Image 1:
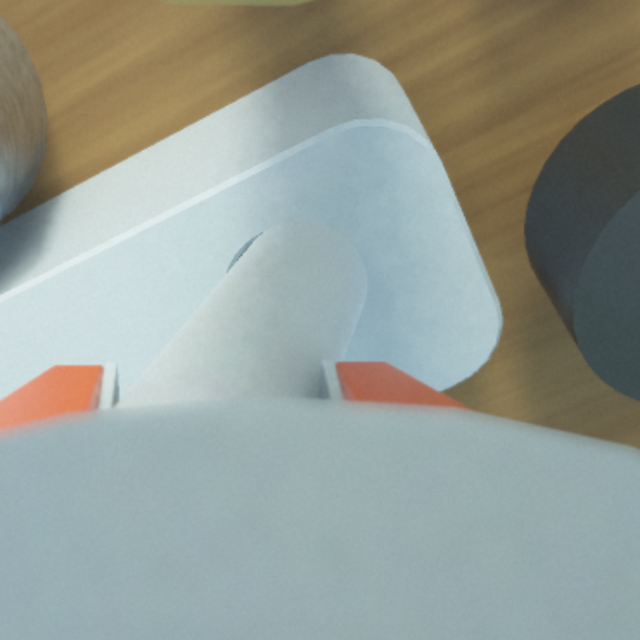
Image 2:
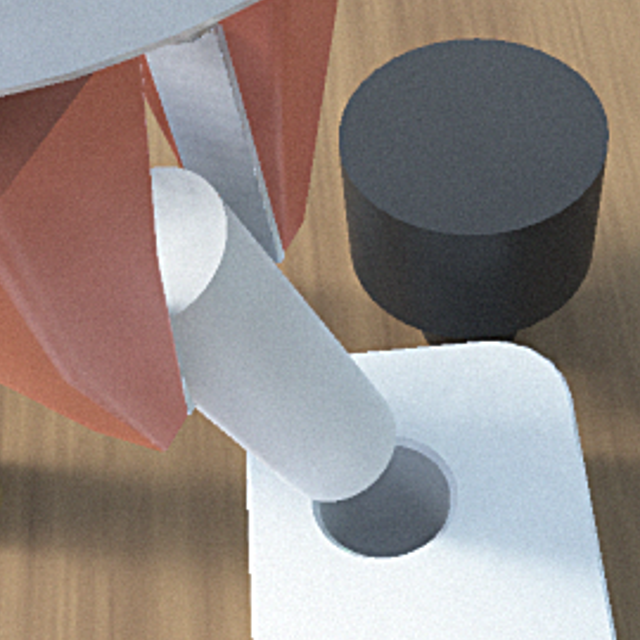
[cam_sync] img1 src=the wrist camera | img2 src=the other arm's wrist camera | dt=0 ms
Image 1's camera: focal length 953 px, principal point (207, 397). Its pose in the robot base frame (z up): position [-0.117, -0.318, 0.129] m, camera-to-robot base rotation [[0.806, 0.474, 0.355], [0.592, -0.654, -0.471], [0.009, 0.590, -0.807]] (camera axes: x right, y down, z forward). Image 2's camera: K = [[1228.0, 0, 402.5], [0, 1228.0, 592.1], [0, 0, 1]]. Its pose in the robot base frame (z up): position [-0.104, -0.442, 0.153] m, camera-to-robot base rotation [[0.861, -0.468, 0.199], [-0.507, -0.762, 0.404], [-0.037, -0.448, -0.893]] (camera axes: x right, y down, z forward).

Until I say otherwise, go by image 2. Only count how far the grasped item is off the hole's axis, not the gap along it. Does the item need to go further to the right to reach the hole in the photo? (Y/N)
Y
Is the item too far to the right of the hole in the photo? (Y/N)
N
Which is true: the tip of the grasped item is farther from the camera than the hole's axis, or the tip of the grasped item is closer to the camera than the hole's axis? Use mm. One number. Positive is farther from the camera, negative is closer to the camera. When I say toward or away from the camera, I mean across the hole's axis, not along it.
3
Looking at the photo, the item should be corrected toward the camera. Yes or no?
Yes
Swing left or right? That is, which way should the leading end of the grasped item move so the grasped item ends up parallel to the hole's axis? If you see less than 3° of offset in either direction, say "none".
left
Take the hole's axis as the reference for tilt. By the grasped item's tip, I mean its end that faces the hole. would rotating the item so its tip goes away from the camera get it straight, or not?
no
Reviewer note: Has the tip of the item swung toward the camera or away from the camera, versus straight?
The tip has swung 9° away from the camera.
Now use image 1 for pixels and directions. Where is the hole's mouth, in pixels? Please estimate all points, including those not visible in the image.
(294, 287)
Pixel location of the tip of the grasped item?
(304, 281)
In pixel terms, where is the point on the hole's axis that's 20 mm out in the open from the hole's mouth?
(307, 367)
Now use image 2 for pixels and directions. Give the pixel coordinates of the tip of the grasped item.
(337, 442)
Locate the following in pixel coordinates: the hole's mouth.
(384, 496)
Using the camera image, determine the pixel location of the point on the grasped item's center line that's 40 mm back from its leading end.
(194, 297)
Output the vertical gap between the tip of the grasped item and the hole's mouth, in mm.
9 mm
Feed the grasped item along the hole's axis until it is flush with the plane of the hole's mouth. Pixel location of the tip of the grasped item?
(343, 480)
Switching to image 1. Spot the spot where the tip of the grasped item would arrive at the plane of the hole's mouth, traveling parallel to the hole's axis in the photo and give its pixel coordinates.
(297, 248)
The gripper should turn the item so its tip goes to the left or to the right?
So the tip goes to the left.
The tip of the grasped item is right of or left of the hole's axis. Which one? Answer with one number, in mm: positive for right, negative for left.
1
